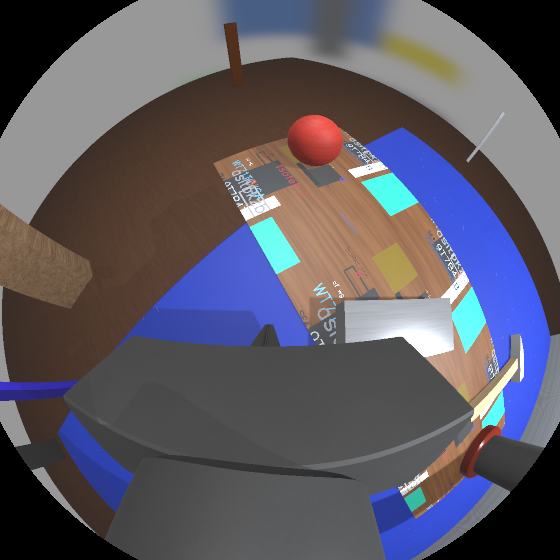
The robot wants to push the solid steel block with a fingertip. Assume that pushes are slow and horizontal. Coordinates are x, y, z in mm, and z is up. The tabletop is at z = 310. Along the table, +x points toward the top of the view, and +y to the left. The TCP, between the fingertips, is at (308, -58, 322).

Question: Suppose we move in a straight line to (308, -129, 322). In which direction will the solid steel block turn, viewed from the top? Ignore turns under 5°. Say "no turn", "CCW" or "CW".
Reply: no turn
